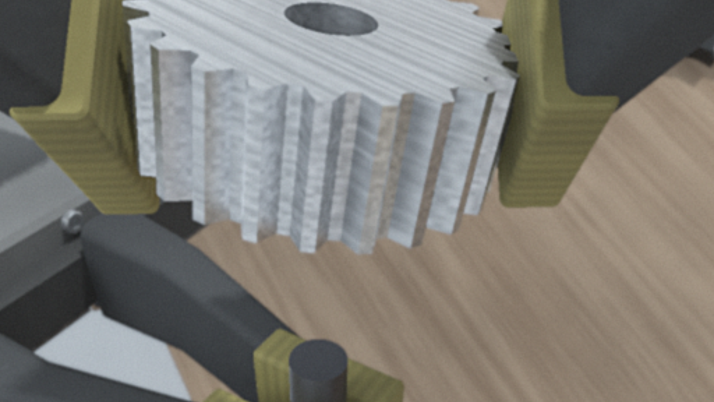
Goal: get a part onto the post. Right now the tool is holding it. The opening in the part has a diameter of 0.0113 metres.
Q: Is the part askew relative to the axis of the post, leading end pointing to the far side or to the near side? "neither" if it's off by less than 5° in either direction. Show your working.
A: Leading end at (317, 151)
10 mm back along its center line: (325, 78)
If it were straight, that would be at (316, 79)
The difference has a component of 1.1 px to the far side
At about 3.42 px/mm, that's 1.1 / 3.42 = 0.3 mm
Its tail end leans asin(0.3 / 10) = 2° that way, so its leading end points to the near side
So: neither

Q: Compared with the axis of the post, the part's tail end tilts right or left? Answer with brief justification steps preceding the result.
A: Leading end at (317, 151)
10 mm back along its center line: (325, 78)
If it were straight, that would be at (316, 79)
The difference has a component of 8.1 px right
At about 8.05 px/mm, that's 8.1 / 8.05 = 1.0 mm
Its tail end leans asin(1.0 / 10) = 6° that way, so its leading end points left
So: Right

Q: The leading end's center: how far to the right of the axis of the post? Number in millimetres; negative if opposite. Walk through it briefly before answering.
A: Leading end at (317, 151), post at (318, 359)
Gap along the axis ≈ 28.0 mm
Pushed straight on, it lands at (317, 308)
Its miss has a component of 0.5 px left
Scale that way ≈ 6.53 px/mm
Offset = 0.5 / 6.53 = 0.1 mm
So: -0.1

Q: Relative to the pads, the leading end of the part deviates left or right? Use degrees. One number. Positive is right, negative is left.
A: -9

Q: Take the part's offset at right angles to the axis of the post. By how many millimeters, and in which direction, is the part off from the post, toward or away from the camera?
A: 11.3 mm away from the camera

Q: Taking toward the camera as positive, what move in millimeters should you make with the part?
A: 11.3 mm
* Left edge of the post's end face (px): (288, 359)
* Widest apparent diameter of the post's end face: 59 px
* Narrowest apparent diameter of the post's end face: 42 px
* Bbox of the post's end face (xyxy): [289, 338, 347, 381]
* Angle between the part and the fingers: 36°
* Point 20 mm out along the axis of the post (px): (318, 250)
